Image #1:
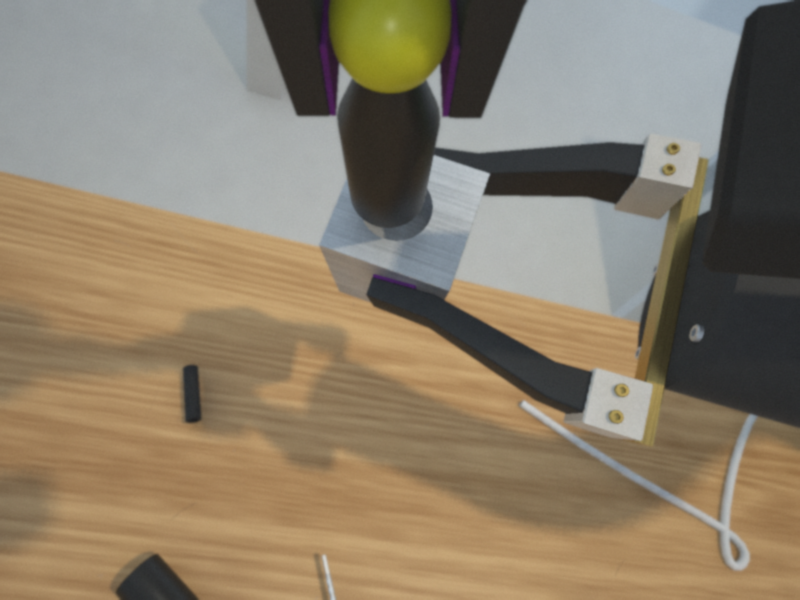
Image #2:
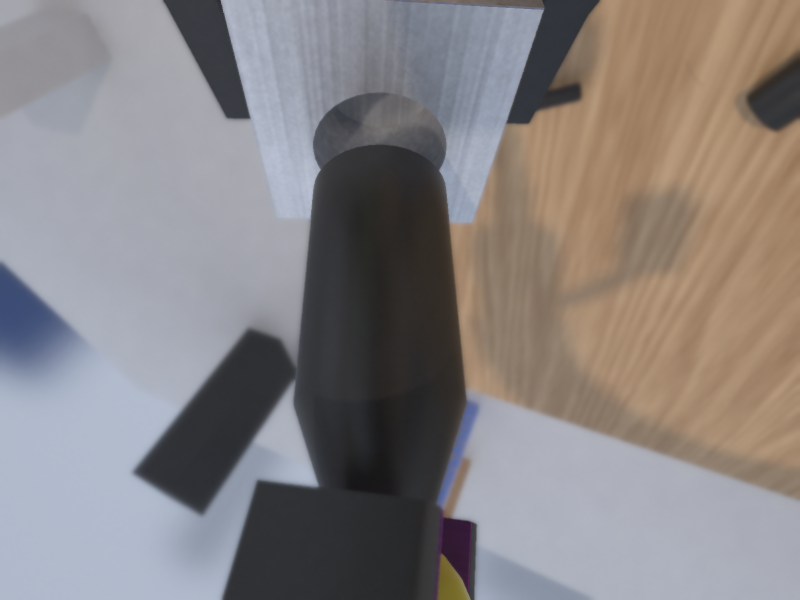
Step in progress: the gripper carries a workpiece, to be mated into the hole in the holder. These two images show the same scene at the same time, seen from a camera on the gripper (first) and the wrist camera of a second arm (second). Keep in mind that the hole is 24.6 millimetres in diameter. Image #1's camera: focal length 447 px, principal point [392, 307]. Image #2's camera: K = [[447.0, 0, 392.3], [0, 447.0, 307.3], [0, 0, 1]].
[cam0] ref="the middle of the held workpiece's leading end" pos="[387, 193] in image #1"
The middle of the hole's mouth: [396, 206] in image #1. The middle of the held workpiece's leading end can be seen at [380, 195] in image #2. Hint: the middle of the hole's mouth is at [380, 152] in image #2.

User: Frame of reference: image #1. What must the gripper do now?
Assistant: Shift the workpiece 2.9 mm right and 0.9 mm towards the camera. Then slide it straight in.
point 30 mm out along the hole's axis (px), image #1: [398, 159]
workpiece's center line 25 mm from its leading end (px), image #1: [388, 150]
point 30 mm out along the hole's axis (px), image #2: [380, 290]
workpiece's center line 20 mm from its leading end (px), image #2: [380, 288]
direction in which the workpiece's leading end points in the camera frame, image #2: [-0.02, -0.87, 0.49]
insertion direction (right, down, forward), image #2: [-0.02, -0.87, 0.49]
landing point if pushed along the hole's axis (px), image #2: [380, 165]
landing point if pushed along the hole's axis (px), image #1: [387, 203]
